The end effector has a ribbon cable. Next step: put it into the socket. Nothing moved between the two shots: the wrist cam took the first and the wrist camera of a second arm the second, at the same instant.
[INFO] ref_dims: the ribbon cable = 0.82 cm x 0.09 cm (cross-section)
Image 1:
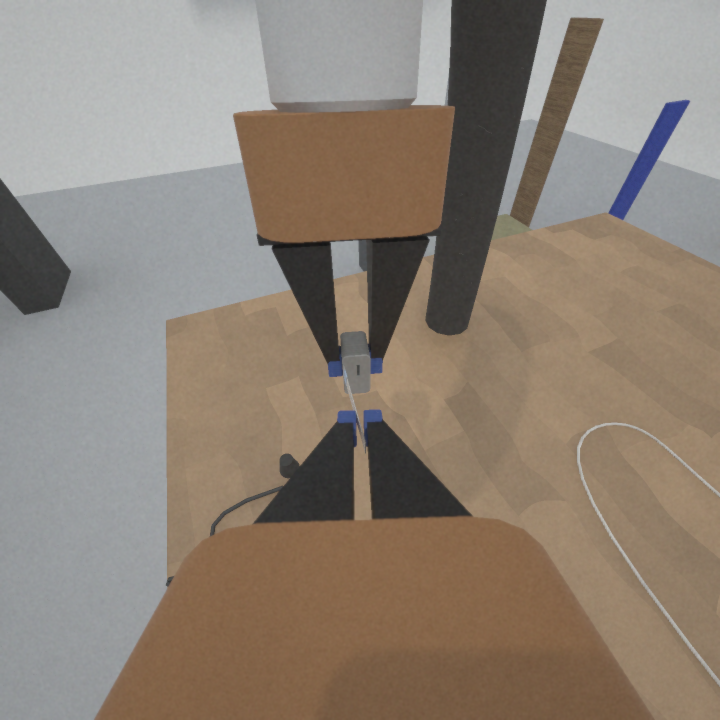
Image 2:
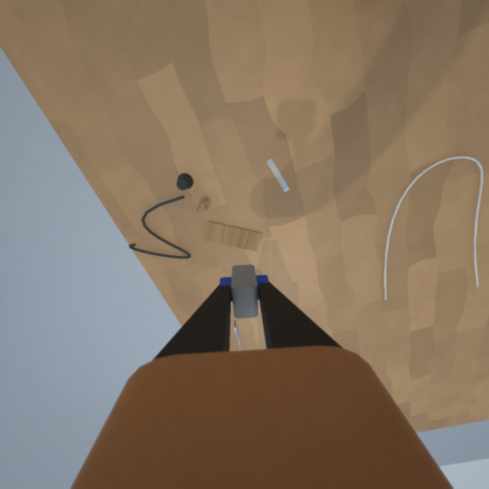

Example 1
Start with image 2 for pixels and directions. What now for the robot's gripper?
Swing the ribbon cable's rear end 7.6 degrees left, pivoting on its tip. Shift the ribbon cable 9.3 mm right and 7.5 mm away from the camera. Then slide it straight in.
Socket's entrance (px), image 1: [358, 370]
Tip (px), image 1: [343, 370]
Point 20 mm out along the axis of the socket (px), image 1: [361, 394]
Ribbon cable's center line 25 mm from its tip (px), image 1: [352, 401]
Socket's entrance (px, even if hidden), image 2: [246, 307]
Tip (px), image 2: [235, 323]
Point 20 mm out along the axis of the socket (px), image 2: [248, 329]
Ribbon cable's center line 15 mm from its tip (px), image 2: [239, 339]
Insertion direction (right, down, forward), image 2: [-0.05, -0.93, -0.35]
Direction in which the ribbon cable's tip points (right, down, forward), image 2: [-0.18, -0.91, -0.37]
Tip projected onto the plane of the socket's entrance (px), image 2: [234, 315]
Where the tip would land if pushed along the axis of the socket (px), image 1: [342, 362]

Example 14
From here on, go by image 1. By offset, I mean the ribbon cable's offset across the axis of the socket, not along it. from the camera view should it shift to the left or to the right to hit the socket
to the right

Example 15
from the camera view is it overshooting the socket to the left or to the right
to the left
